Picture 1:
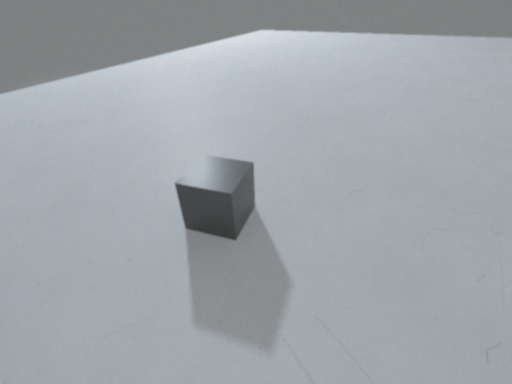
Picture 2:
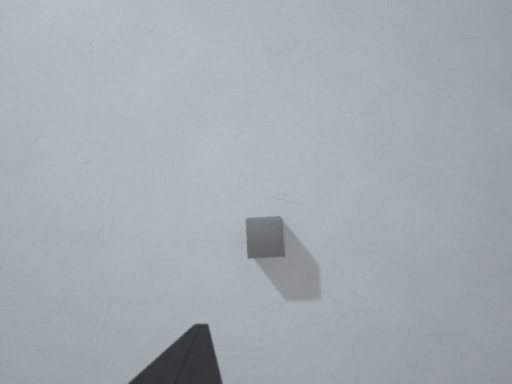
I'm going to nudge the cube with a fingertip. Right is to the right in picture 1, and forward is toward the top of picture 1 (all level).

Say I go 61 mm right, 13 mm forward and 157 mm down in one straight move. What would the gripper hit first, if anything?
Nothing
